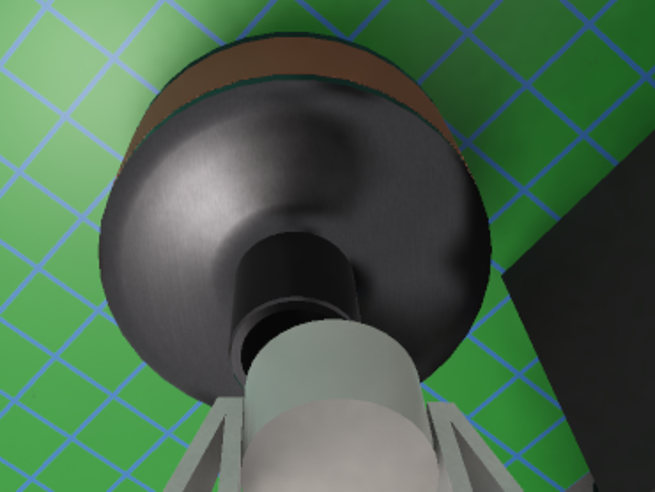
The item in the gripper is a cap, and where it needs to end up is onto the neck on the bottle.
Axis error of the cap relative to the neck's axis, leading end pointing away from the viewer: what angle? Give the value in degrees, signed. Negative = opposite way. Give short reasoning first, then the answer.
If it were straight, the cap would be seen about 40° from end-on
It's seen about 41° from end-on
Its rear end leans 41 - 40 = 1° away from the viewer, so its leading end points toward the viewer
=> -1
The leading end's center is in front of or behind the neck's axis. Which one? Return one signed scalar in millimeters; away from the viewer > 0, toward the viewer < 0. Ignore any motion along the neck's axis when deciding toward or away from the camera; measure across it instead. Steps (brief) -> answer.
Leading end at [332, 390], neck at [296, 357]
Gap along the axis ≈ 6.7 mm
Pushed straight on, it lands at [329, 359]
Its miss has a component of 3.5 px away from the viewer
Scale that way ≈ 5.77 px/mm
Offset = 3.5 / 5.77 = 0.6 mm
=> 0.6
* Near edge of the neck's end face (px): [292, 298]
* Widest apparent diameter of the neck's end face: 137 px
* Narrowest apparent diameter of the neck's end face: 114 px
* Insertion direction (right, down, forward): [0.02, -0.33, 0.94]
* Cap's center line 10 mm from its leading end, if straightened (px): [337, 444]
